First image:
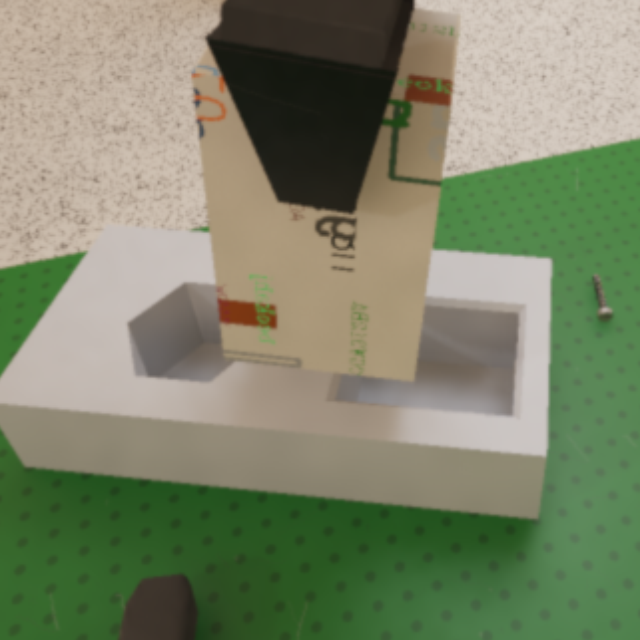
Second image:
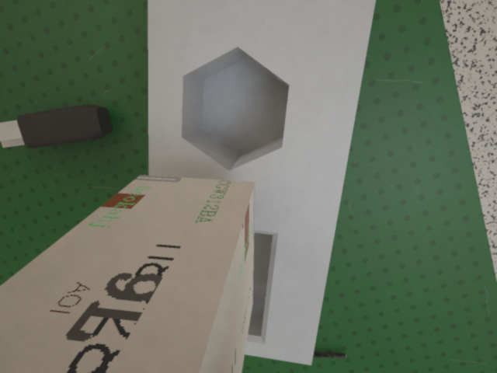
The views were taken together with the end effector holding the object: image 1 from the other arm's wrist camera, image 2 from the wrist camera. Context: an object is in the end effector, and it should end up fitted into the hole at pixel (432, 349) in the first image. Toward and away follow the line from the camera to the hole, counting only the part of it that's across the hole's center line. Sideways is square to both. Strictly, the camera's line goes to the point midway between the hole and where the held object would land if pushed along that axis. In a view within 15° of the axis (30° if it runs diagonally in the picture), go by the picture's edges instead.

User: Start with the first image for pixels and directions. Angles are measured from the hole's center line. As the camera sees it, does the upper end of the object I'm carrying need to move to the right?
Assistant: No
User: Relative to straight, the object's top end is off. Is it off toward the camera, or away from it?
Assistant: toward
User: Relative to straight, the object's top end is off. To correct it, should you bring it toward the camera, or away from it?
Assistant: away
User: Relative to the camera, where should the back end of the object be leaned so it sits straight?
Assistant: Away from the camera
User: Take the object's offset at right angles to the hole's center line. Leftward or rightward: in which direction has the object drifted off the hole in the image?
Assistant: Leftward
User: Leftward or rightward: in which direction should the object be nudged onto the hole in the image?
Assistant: Rightward
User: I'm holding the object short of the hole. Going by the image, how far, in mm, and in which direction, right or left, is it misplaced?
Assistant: 27.6 mm, left
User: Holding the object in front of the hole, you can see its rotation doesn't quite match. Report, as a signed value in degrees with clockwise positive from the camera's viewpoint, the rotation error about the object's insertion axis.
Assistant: -3 degrees
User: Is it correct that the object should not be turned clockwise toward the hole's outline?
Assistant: No
